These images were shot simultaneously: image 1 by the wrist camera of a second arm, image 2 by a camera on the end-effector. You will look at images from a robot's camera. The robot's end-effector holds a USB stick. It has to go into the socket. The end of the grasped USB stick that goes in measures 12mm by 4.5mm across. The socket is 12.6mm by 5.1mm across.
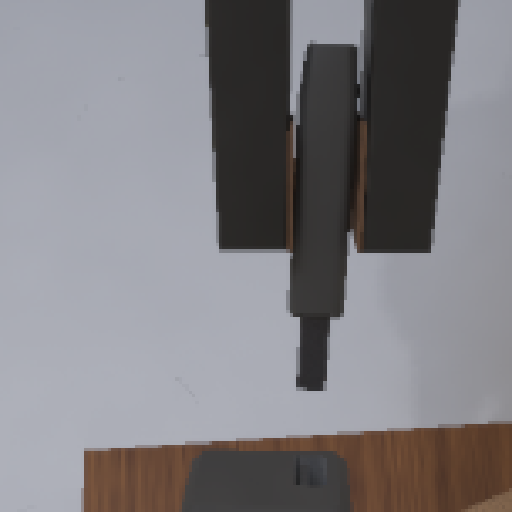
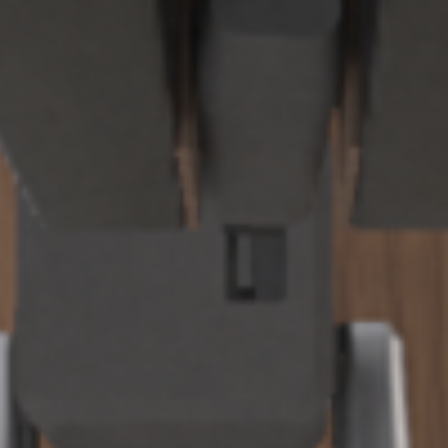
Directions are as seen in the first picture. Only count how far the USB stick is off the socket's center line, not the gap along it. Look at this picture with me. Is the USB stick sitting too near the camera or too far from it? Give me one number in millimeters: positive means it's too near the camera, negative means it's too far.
-1.7 mm

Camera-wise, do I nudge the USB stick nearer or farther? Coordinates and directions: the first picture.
nearer

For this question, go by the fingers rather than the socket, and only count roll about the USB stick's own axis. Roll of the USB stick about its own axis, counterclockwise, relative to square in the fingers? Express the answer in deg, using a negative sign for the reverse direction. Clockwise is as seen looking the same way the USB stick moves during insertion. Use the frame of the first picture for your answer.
-3

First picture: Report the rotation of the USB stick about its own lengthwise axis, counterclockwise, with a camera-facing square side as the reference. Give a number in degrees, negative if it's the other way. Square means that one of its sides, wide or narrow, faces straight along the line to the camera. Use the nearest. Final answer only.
-1

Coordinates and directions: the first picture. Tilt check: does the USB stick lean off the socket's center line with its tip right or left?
left

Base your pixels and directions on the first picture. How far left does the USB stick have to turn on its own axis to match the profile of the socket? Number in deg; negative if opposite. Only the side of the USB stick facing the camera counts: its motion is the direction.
-3

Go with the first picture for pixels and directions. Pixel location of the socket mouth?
(310, 470)

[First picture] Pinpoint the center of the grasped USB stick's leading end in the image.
(312, 379)

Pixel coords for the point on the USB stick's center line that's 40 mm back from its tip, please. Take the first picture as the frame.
(328, 113)

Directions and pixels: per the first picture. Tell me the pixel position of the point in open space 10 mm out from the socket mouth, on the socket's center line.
(311, 414)

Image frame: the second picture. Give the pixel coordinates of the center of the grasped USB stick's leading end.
(254, 161)

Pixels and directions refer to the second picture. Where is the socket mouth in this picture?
(256, 229)

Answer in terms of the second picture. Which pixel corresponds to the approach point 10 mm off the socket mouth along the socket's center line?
(254, 200)

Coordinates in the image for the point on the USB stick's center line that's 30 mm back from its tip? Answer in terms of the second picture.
(268, 30)

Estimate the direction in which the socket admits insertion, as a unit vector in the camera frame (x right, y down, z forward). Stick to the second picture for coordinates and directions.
[0.01, 0.14, 0.99]

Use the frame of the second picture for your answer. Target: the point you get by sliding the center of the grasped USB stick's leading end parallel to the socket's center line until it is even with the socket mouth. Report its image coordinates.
(257, 209)

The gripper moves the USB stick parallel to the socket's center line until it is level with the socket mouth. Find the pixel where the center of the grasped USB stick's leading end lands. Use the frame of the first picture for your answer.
(310, 466)
